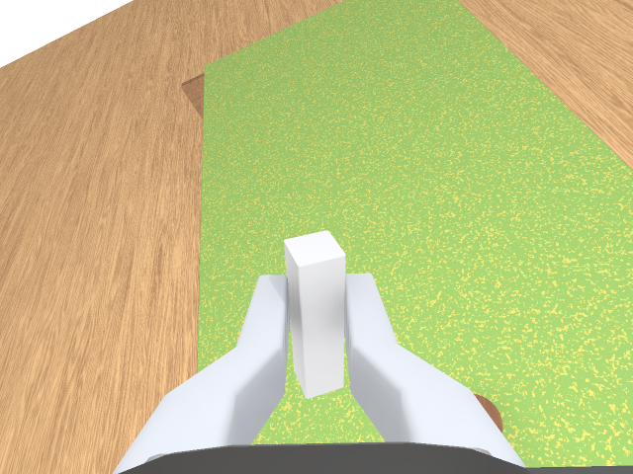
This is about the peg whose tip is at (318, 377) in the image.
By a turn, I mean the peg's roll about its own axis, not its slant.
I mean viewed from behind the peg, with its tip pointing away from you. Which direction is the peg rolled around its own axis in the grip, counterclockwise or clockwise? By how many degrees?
Counterclockwise, 19.6°
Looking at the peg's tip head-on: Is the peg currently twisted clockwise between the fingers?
Yes
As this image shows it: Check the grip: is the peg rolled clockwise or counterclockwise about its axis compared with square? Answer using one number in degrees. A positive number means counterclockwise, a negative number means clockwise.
19.6
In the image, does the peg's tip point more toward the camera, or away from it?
Away
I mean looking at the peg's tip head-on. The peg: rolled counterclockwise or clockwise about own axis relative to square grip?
Clockwise
